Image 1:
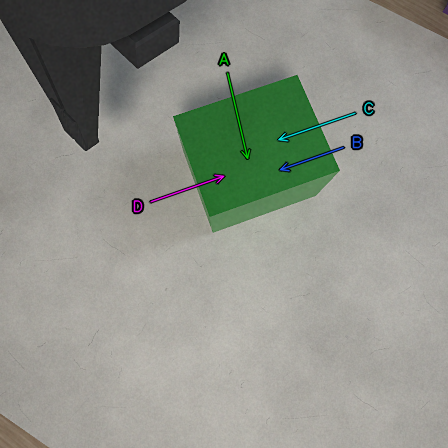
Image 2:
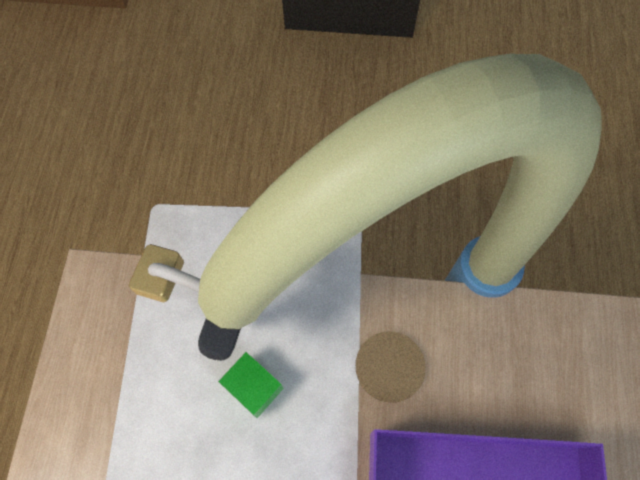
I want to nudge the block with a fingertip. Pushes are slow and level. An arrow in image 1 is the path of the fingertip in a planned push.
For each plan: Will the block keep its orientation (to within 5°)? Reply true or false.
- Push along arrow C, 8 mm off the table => false
